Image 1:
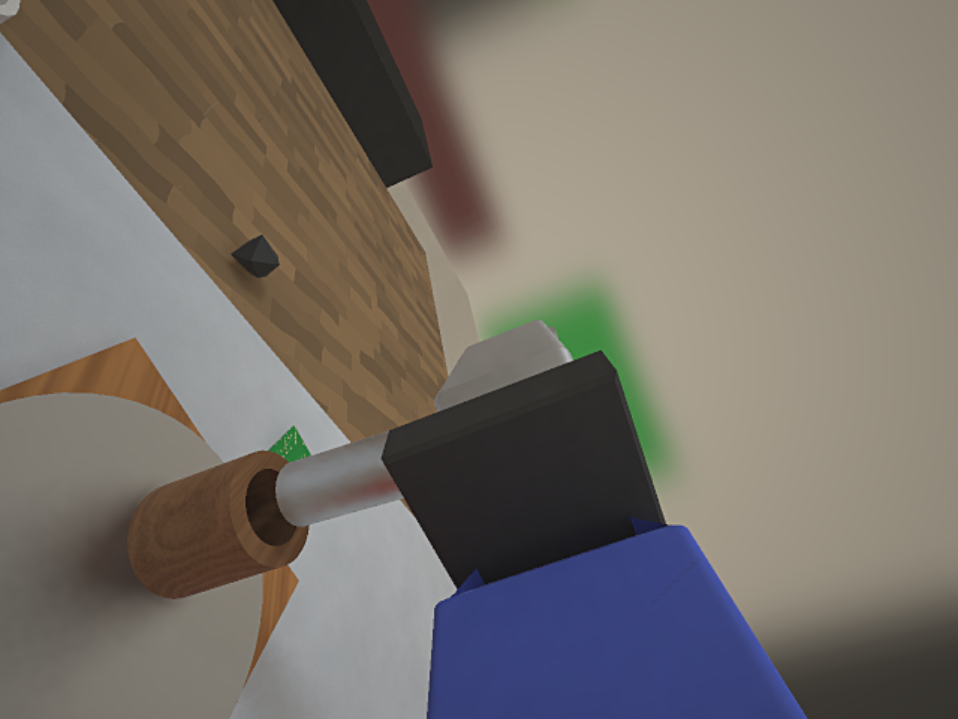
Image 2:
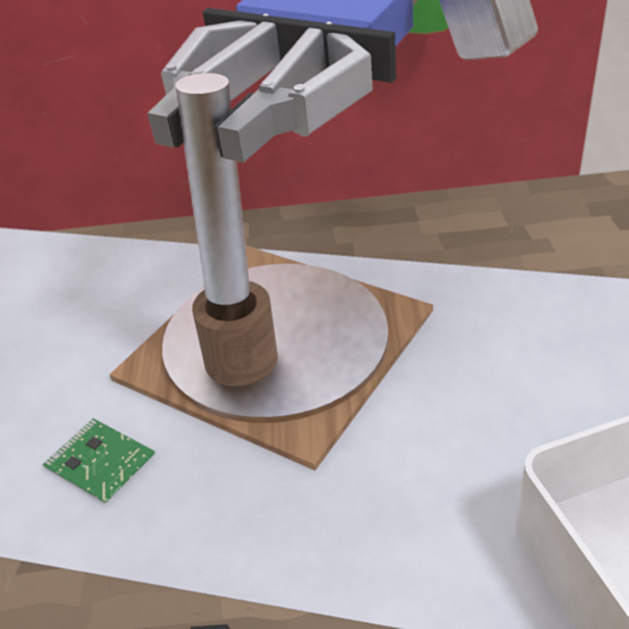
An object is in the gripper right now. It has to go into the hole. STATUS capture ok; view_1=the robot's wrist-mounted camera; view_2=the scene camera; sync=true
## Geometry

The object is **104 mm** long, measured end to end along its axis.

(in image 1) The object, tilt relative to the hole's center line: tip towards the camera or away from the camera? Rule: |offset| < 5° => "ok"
ok
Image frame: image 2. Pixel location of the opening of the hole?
(231, 304)
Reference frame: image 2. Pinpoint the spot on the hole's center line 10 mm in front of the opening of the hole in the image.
(228, 288)
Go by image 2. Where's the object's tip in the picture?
(227, 291)
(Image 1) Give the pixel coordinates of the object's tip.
(299, 493)
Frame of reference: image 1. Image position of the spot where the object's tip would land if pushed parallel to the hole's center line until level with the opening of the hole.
(274, 501)
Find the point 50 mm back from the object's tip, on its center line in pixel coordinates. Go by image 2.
(216, 199)
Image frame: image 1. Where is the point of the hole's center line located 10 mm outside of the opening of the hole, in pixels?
(299, 497)
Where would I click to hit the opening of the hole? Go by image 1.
(273, 506)
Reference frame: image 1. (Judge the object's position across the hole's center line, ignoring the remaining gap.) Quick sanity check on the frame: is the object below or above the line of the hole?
Above
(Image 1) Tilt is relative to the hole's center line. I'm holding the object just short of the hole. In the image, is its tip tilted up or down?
Up
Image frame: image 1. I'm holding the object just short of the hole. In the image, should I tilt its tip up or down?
Down
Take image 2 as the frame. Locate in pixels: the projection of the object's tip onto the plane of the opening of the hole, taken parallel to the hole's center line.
(230, 306)
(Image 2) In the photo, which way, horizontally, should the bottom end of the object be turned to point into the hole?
Right
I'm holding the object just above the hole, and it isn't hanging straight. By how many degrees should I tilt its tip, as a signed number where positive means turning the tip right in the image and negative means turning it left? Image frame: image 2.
3°
